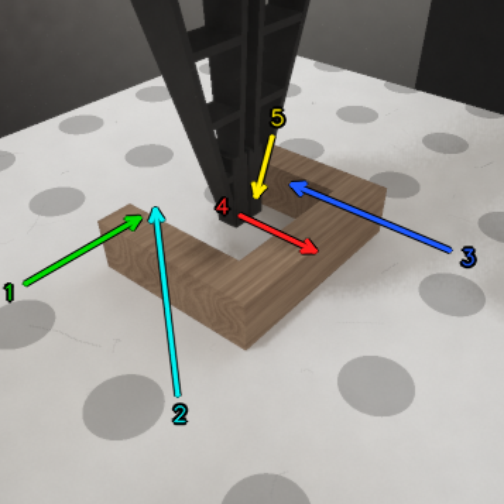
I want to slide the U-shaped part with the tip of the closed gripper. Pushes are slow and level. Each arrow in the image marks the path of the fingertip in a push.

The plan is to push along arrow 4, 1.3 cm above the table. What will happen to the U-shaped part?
It slides along with almost no turn.
